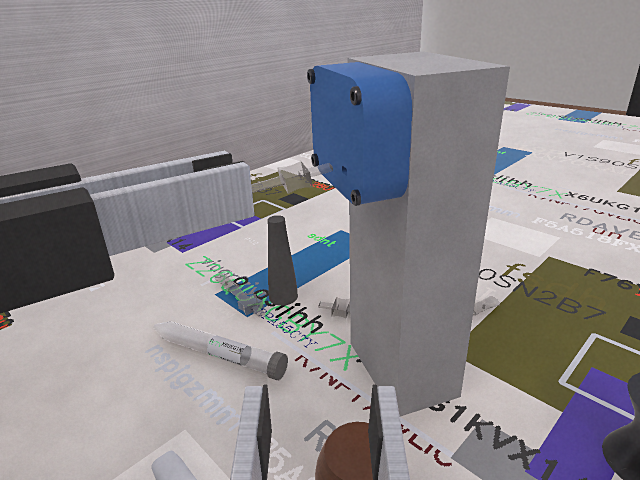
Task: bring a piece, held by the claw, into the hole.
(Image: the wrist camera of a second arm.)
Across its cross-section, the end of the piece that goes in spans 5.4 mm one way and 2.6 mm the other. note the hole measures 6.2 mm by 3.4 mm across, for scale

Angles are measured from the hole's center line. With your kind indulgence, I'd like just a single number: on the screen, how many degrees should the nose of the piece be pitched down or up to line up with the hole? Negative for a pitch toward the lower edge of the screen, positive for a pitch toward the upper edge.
-6°
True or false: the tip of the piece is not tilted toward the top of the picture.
False
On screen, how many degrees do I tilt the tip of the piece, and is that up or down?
6°, down
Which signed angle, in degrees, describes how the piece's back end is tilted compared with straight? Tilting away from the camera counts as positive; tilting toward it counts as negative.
+5°
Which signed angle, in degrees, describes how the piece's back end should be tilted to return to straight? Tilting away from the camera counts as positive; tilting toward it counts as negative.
-5°
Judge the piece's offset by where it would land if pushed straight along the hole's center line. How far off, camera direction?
2.2 mm too far from the camera.
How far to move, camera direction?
2.2 mm toward the camera.
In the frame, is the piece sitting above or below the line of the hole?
Above
